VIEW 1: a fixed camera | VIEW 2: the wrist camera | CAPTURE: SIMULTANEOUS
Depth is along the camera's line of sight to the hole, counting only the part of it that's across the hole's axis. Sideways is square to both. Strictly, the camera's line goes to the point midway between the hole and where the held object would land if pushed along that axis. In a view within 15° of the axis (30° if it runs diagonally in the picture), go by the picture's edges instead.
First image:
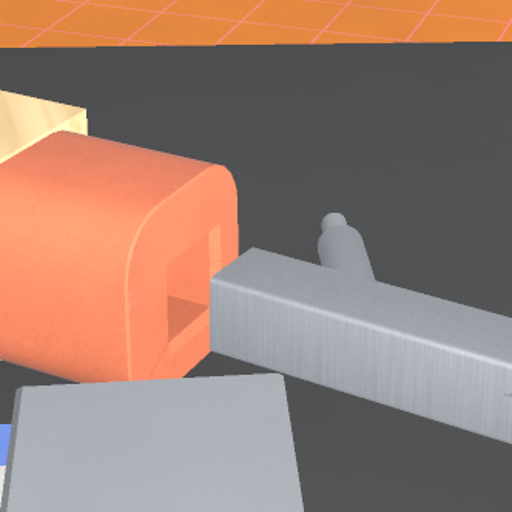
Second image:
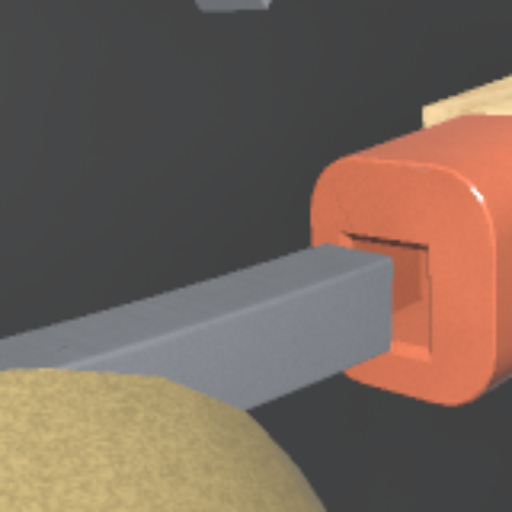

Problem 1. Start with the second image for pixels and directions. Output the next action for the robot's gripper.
Tilt the grasped object's tail end 2 degrees toward the bottom of the picture, pivoting on its leading end. Move the grasped object 0.0018 m toward the bottom of the picture and 0.0035 m to the far side. Then push it straight in.
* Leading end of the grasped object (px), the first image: (232, 298)
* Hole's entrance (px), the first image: (195, 289)
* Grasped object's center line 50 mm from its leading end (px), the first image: (485, 372)
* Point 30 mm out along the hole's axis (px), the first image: (340, 327)
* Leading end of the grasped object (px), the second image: (355, 296)
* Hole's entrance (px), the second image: (384, 295)
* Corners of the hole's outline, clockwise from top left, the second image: (346, 242), (421, 253), (423, 351), (350, 334)
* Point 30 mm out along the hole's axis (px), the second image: (255, 354)
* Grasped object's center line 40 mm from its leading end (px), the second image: (162, 365)
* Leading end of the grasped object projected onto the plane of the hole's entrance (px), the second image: (394, 278)
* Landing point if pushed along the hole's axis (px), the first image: (185, 286)
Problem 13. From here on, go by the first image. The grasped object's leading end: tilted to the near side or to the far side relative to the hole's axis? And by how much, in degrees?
Far side, 2 degrees
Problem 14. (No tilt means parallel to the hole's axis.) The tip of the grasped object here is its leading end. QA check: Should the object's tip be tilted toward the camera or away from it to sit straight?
The tip should be tilted 2° toward the camera.
